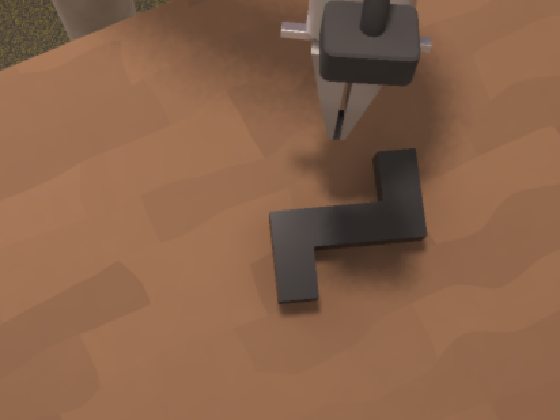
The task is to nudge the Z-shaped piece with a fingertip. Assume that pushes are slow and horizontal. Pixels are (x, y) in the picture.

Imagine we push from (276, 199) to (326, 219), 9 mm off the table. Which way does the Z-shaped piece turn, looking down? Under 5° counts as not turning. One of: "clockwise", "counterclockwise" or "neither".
counterclockwise
